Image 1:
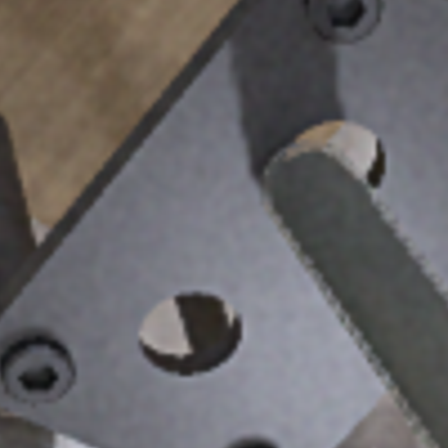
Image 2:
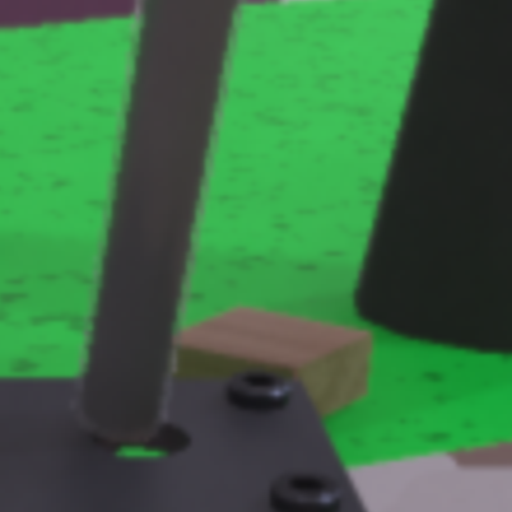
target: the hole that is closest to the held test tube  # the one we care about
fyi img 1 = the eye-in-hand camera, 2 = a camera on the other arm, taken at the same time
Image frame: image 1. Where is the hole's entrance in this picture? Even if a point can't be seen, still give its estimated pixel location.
[334, 168]
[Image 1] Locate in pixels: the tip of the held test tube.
[304, 179]
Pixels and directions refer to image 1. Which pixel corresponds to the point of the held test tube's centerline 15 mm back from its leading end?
[370, 272]
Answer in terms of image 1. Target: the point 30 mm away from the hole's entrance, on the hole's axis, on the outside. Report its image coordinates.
[422, 365]
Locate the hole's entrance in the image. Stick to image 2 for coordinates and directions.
[141, 437]
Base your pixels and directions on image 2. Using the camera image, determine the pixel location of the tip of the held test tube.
[117, 420]
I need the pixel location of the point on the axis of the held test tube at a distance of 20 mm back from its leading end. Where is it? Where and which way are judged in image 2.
[151, 225]
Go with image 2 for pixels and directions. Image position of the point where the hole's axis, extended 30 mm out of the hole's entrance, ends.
[162, 117]
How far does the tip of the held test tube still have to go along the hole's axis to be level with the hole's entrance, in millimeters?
0.8 mm
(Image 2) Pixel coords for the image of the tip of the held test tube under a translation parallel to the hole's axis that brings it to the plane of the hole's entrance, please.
[116, 428]
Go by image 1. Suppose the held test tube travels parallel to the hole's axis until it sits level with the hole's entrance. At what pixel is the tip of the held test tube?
[302, 174]
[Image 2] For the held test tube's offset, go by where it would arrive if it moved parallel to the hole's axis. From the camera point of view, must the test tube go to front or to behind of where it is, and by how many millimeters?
To front, 1.7 mm
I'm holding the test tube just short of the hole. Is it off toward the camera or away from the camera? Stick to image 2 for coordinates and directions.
It's off away from the camera.
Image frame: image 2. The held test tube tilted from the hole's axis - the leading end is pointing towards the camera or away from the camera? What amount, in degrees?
7° away
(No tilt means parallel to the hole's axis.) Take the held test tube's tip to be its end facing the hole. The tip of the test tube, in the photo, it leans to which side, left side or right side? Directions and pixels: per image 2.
left
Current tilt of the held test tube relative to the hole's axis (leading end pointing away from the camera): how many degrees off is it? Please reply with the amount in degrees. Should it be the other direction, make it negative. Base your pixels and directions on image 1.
-4
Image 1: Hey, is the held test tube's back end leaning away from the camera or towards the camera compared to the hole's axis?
Away
